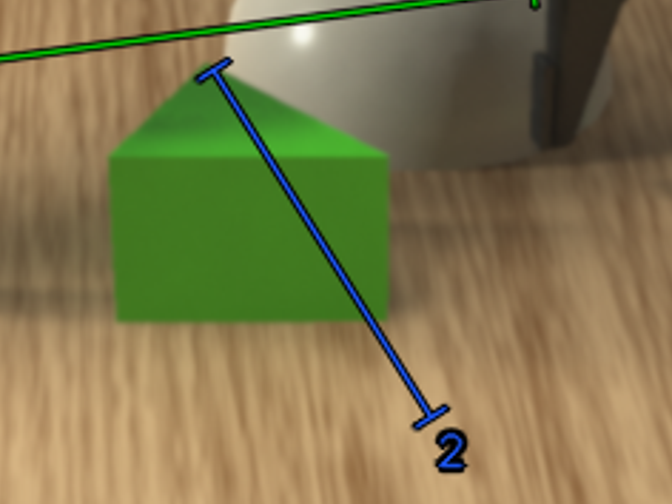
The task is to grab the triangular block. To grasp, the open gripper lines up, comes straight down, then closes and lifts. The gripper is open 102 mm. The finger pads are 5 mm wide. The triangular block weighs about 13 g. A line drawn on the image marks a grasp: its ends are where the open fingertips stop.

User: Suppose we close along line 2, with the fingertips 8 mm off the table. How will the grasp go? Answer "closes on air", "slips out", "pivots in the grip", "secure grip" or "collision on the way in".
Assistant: secure grip
